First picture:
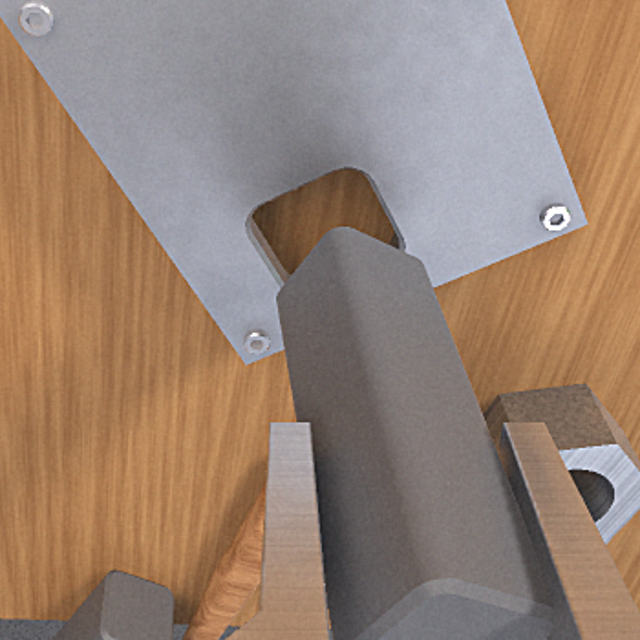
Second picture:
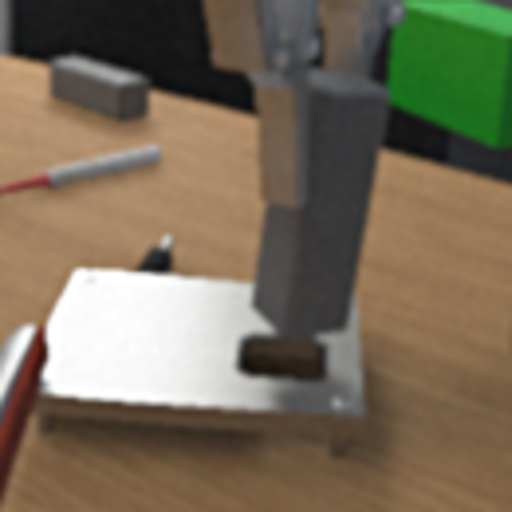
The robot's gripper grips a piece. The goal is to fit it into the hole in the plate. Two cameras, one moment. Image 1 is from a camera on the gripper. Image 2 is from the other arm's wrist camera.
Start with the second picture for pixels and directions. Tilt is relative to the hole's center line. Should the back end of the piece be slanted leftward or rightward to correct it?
It should be slanted leftward.
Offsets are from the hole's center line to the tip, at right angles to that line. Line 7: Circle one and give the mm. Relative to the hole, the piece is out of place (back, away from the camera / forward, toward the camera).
Back, away from the camera, 1.8 mm
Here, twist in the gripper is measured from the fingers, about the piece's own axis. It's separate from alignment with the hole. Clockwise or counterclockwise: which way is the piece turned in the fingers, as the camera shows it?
clockwise
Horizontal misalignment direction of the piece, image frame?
right
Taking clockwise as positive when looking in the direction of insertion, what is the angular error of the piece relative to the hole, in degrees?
-31°
